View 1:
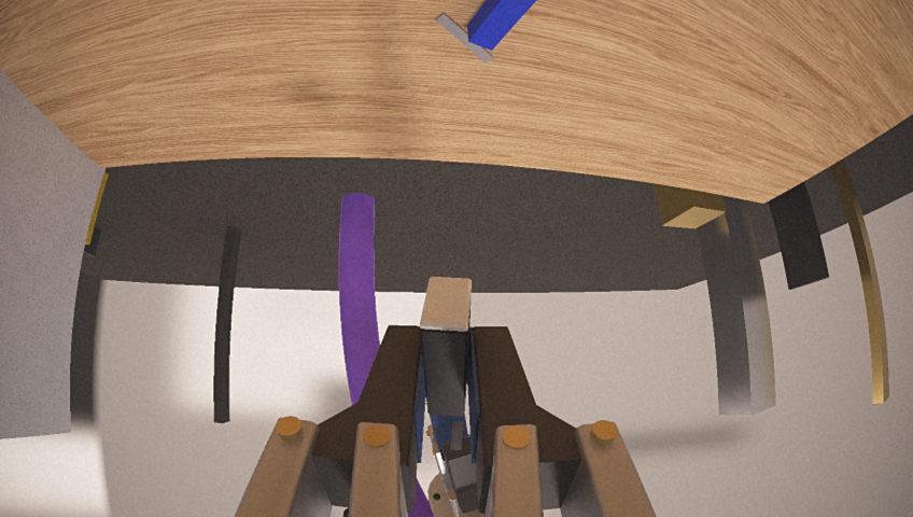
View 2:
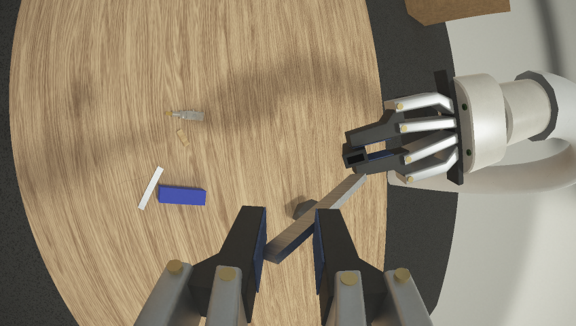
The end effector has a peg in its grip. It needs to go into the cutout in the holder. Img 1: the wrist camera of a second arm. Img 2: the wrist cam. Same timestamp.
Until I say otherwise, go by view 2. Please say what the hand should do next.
Swing the peg's rear end 30 degrees right and 3 degrees to the near side, pivoting on its tip. Shift the peg 2 mm to the near side. Then guide it straight in.
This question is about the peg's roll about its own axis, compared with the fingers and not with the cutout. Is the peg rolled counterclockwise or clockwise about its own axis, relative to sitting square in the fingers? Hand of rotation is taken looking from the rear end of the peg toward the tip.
counterclockwise
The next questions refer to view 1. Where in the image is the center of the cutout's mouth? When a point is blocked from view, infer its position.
(448, 392)
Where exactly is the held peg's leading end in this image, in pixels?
(456, 435)
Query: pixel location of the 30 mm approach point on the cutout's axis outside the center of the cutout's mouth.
(449, 441)
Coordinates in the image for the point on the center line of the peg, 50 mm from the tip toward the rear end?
(458, 432)
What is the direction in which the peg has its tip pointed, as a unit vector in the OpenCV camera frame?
[-0.01, -0.44, -0.90]
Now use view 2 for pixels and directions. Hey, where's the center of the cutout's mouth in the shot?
(355, 159)
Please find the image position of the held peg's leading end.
(358, 176)
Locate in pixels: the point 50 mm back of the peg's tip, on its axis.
(302, 228)
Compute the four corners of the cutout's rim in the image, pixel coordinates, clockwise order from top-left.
(346, 157), (362, 153), (364, 160), (348, 164)
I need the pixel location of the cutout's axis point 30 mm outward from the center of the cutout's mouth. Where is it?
(358, 175)
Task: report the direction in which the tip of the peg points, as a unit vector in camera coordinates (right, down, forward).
[0.66, -0.37, 0.66]
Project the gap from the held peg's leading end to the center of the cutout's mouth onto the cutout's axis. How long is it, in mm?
25 mm
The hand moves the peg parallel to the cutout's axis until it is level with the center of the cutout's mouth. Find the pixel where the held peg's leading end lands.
(356, 162)
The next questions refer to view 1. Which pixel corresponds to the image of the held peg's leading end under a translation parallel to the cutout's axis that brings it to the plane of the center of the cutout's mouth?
(457, 392)
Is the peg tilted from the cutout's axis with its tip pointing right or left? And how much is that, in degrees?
left, 1 degree
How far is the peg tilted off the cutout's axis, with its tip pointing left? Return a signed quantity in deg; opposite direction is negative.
1
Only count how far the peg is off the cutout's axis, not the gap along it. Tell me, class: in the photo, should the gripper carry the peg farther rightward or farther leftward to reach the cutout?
It should carry it farther leftward.
